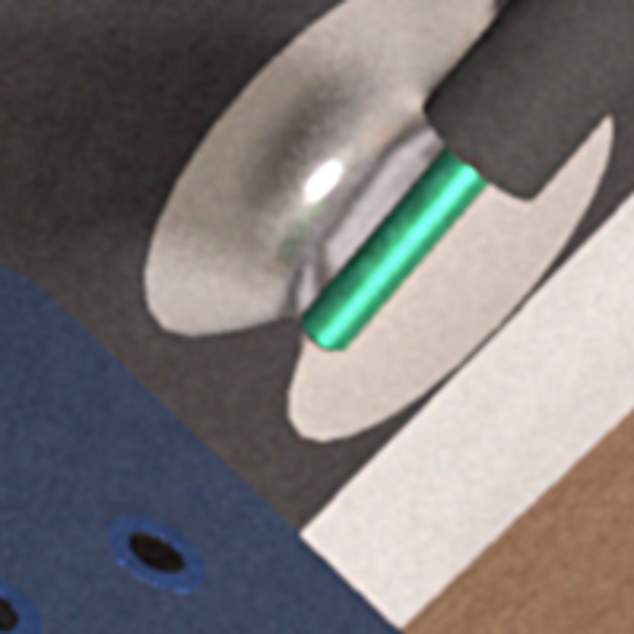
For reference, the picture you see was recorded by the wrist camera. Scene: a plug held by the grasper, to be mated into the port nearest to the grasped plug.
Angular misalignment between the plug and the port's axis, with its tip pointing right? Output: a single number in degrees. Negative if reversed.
-7

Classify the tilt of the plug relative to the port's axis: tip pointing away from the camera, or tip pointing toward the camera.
Toward

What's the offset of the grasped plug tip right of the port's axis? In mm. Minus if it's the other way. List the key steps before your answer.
Tip at (318, 337), port at (156, 552)
Gap along the axis ≈ 21.8 mm
Pushed straight in, it lands at (171, 561)
Its miss has a component of 17.3 px right
Scale that way ≈ 13.89 px/mm
Offset = 17.3 / 13.89 = 1.2 mm
Answer: 1.2

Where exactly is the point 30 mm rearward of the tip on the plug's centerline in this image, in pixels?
(593, 17)

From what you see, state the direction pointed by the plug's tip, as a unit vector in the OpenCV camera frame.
[-0.66, 0.68, 0.31]

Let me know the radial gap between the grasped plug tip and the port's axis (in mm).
1.3 mm
